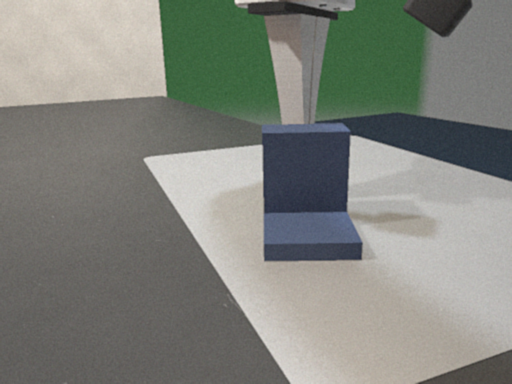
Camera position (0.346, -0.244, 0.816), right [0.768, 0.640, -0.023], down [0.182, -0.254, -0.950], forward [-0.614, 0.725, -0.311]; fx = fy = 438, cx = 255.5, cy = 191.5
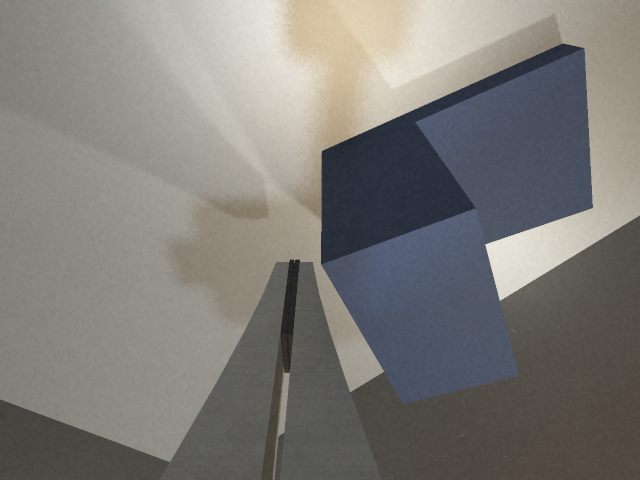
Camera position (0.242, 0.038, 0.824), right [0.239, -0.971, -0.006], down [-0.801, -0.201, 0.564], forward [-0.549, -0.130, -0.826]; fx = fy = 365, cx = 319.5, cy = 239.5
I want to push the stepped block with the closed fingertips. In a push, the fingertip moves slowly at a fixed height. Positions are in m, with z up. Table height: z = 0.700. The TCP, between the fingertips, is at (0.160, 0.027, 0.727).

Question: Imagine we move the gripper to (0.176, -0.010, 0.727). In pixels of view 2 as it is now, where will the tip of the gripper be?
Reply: (413, 261)

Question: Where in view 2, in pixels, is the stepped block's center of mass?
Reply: (427, 227)

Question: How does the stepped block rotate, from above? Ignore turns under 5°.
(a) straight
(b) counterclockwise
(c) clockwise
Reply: b

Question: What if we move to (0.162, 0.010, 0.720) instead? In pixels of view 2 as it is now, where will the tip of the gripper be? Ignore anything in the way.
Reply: (343, 269)

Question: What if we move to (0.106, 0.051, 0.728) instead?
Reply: (213, 364)

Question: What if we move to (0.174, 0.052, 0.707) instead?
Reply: (239, 200)

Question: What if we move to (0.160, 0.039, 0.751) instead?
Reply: (250, 324)

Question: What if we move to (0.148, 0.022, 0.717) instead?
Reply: (304, 287)

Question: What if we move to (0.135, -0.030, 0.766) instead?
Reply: (449, 447)
